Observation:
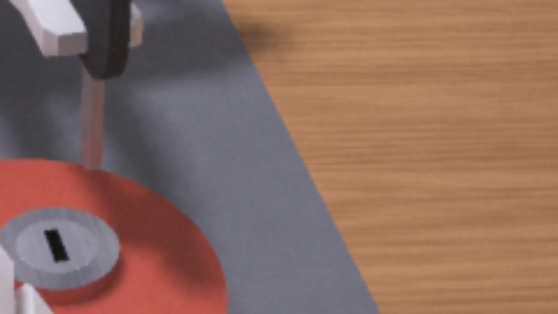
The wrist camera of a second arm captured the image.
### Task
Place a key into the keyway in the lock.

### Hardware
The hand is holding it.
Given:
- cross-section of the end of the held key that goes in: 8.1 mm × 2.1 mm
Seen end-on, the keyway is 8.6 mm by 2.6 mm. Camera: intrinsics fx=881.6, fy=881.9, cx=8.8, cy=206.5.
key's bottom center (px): [89, 166]
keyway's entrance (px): [56, 245]
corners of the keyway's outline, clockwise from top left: [43, 231], [57, 228], [69, 260], [55, 263]
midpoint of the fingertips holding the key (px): [96, 41]
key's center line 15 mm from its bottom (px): [91, 91]
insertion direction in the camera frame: [0.03, 0.78, 0.62]
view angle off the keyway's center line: 49°
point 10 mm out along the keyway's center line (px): [56, 200]
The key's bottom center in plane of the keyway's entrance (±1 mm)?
no
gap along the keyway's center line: 9.2 mm
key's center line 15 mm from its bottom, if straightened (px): [92, 92]
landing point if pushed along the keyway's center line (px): [87, 207]
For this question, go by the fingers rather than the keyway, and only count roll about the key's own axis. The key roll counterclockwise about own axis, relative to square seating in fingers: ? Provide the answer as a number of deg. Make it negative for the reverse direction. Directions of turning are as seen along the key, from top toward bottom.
0
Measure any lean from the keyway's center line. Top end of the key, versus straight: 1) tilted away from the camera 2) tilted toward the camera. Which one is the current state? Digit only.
1
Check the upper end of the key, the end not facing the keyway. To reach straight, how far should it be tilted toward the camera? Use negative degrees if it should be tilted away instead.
2°
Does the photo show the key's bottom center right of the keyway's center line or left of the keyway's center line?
right
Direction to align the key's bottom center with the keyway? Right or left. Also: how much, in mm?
5.4 mm left
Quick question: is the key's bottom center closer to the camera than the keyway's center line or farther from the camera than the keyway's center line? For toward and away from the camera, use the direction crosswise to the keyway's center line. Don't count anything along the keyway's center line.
farther
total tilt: 2°
